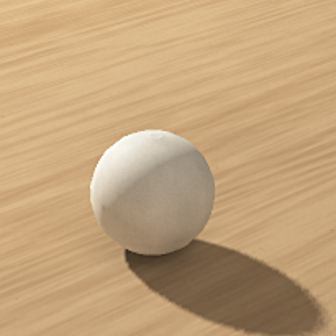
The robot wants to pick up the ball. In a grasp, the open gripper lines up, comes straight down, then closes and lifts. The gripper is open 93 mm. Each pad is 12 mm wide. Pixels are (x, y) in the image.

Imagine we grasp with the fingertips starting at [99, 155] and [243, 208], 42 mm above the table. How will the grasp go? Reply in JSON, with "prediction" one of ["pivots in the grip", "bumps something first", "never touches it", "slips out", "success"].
{"prediction": "success"}
